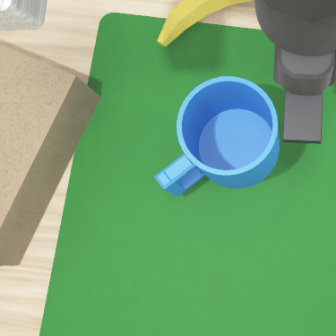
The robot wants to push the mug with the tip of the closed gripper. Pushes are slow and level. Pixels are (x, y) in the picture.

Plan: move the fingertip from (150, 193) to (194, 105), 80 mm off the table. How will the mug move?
It slides, and turns clockwise by about 35° (seen from above).
